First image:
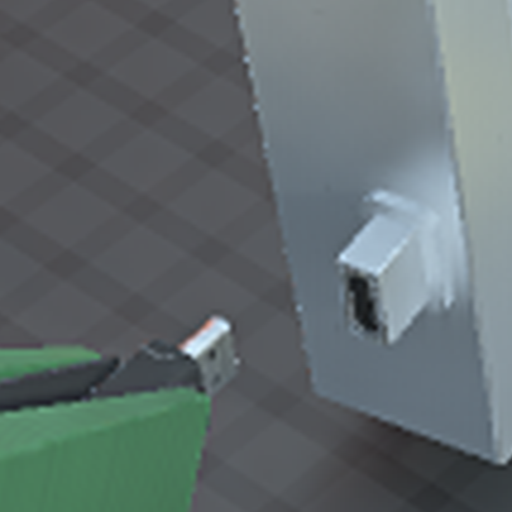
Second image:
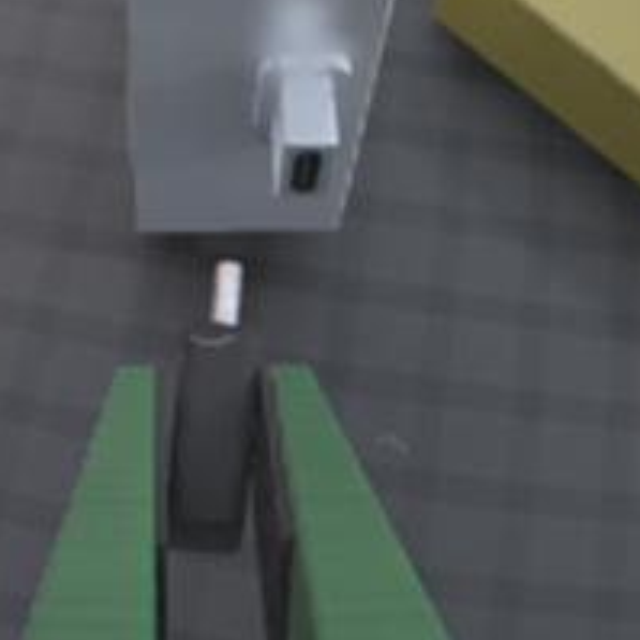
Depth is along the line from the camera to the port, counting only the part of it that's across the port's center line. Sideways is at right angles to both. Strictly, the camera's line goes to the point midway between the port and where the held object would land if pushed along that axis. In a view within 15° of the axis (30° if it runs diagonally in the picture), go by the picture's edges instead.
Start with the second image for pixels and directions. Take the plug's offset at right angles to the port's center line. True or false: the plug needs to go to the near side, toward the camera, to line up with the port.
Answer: False

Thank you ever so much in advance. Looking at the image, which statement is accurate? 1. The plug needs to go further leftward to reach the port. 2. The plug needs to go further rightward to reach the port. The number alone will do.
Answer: 2

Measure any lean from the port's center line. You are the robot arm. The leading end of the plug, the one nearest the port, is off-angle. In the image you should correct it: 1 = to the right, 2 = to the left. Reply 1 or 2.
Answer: 2

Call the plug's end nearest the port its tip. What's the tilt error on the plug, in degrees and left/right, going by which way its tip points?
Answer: 6° right

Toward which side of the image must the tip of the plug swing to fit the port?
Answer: Left

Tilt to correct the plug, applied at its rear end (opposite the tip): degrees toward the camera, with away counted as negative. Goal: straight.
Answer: -3°

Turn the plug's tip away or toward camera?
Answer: toward

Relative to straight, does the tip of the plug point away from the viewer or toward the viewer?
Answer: away
